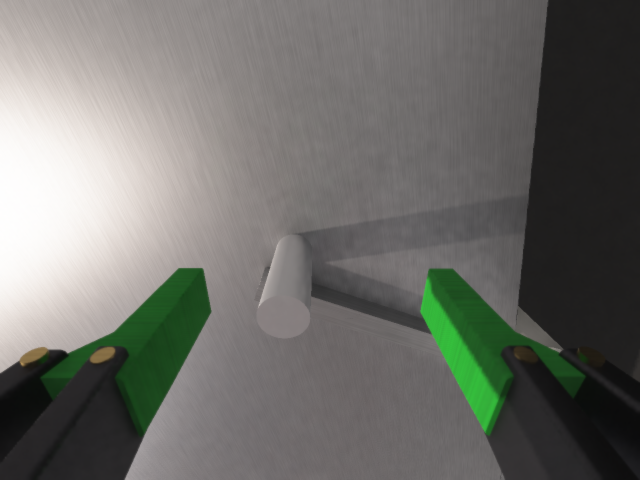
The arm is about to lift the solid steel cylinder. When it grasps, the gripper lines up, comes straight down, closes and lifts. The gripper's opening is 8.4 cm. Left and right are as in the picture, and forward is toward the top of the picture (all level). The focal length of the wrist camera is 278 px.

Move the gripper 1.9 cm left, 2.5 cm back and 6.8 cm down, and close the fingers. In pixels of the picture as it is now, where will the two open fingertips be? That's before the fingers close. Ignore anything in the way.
(222, 262) and (352, 262)

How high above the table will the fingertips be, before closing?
6.0 cm

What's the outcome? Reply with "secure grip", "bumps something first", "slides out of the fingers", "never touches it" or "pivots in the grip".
slides out of the fingers

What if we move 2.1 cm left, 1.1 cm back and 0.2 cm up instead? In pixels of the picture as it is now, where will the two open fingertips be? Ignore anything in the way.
(156, 317) and (367, 317)

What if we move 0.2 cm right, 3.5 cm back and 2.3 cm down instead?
(239, 321) and (402, 321)

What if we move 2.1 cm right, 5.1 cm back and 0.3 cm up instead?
(270, 388) and (454, 388)

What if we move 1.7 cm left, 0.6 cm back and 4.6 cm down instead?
(208, 251) and (362, 251)
